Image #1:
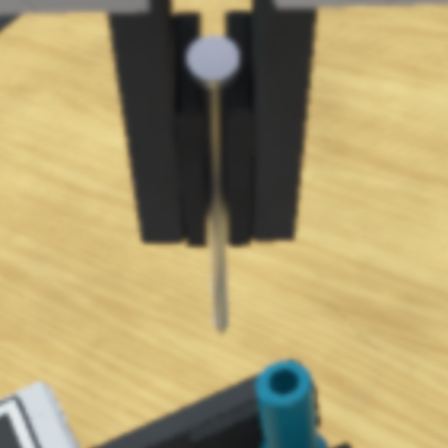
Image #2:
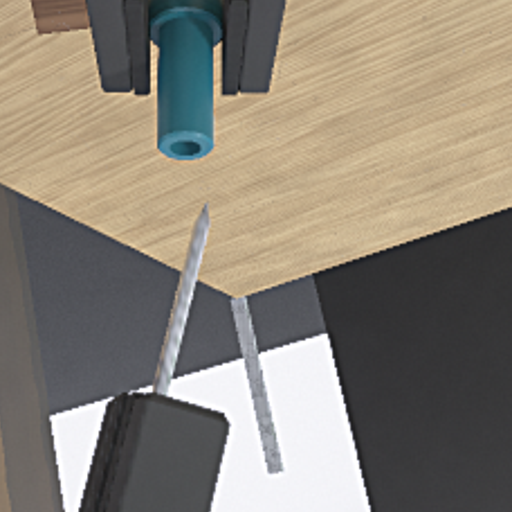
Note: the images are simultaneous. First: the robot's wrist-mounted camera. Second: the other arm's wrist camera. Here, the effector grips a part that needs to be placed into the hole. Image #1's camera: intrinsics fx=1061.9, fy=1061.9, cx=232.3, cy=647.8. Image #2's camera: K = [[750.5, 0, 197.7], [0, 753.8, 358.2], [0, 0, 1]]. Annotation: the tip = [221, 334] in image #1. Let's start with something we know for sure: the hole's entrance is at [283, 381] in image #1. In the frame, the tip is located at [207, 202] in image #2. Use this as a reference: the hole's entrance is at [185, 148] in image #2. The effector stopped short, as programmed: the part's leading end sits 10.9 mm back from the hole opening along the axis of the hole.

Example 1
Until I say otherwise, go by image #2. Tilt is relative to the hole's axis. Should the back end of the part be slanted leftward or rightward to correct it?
It should be slanted rightward.
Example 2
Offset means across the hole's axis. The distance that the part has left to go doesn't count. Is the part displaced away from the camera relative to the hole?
No
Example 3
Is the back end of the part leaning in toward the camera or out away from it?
away
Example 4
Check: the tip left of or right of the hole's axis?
Right
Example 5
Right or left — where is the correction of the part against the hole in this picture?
Left
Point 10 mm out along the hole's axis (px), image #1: [277, 334]
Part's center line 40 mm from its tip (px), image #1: [215, 128]
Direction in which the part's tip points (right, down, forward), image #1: [0.00, 0.20, 0.98]
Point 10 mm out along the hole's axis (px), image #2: [185, 215]
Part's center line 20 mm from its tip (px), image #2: [170, 351]
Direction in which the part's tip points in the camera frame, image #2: [0.23, -0.96, 0.17]
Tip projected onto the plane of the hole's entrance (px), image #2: [207, 123]
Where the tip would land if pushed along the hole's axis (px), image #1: [232, 385]
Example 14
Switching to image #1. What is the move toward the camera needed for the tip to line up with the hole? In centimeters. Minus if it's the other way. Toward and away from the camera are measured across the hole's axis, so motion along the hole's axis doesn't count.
0.10
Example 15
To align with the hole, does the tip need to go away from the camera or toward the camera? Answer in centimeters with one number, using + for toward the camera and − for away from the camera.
0.10
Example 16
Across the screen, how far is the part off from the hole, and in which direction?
7.3 mm to the left
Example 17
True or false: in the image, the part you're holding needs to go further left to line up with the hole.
False
